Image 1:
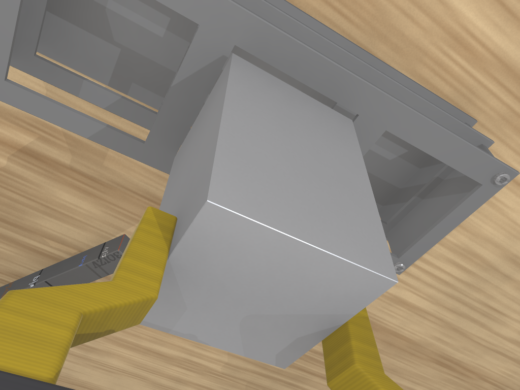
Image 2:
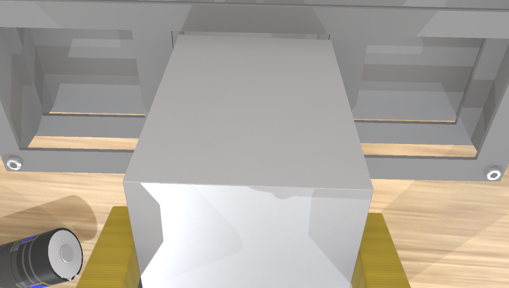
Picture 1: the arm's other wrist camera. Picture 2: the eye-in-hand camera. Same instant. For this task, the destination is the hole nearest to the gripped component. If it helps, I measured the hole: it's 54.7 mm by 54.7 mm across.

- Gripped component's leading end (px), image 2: (252, 102)
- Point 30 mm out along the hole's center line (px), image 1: (263, 181)

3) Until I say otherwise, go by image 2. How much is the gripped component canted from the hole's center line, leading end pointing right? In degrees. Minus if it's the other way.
1

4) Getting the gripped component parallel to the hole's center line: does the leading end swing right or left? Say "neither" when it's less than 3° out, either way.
neither
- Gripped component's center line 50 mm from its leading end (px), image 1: (256, 228)

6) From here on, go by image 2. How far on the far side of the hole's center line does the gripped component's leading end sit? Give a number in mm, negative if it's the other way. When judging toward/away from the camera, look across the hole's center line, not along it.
-0.4

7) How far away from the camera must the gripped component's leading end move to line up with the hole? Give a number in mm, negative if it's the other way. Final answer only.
0.4
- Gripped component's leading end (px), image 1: (259, 139)
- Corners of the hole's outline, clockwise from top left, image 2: (171, 30), (330, 34), (314, 156), (183, 153)

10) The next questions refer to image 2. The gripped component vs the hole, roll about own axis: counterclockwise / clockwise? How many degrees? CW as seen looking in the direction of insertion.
0°
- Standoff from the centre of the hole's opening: 2.4 mm
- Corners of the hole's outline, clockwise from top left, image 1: (234, 44), (359, 115), (285, 207), (174, 157)
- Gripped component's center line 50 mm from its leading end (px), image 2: (249, 192)
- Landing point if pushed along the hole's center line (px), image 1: (260, 136)
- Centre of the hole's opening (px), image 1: (263, 137)
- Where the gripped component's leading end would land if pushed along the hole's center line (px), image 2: (253, 99)
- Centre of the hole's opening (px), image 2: (249, 99)

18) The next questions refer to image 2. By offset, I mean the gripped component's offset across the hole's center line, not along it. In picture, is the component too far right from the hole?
Yes

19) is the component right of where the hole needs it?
yes
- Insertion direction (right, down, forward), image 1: [0.01, -0.62, 0.79]
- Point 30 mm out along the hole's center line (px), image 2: (247, 149)

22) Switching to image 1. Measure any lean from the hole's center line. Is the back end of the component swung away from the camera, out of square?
Yes

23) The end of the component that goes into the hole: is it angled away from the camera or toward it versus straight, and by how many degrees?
Toward the camera, 2°
